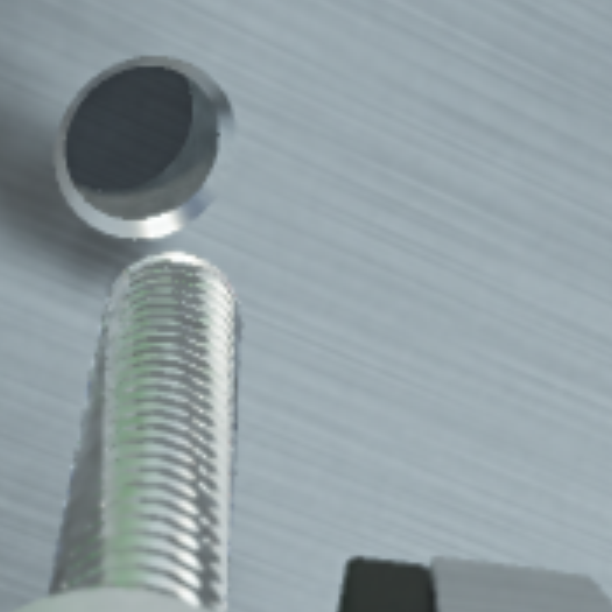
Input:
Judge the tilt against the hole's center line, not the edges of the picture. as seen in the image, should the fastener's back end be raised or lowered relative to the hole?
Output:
it should be lowered.
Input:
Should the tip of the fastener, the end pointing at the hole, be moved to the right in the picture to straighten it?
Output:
No
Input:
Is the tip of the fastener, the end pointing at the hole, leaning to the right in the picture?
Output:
Yes
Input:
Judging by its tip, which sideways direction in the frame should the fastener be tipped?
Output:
Left
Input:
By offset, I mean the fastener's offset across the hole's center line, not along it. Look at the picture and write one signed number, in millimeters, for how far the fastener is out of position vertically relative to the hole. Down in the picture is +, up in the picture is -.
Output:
+5.7 mm
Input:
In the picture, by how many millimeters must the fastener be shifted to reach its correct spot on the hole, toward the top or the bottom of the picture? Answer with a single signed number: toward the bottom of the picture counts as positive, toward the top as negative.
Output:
-5.7 mm
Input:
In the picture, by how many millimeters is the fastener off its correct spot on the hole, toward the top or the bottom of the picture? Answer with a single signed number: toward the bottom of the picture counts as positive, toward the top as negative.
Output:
+5.7 mm
